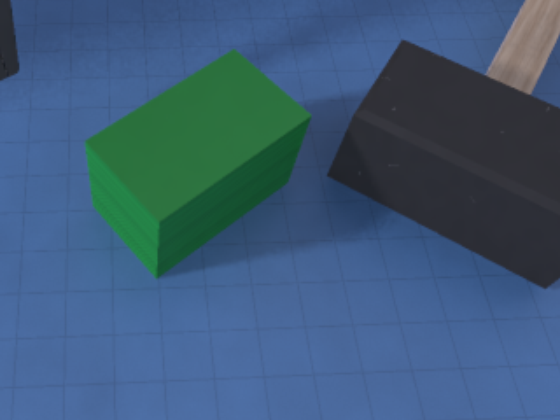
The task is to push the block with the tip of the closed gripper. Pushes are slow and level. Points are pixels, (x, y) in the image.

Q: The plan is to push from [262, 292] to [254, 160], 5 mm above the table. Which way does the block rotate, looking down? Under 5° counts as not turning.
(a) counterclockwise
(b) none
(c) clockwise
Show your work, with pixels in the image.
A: In the image, it goes mostly up.
The center of mass is at [195, 163]. Projected to the push's height, it's at [192, 188].
The push's line passes right of the center of mass.
Pushing up, right of the center of mass, turns it counterclockwise.
Answer: a
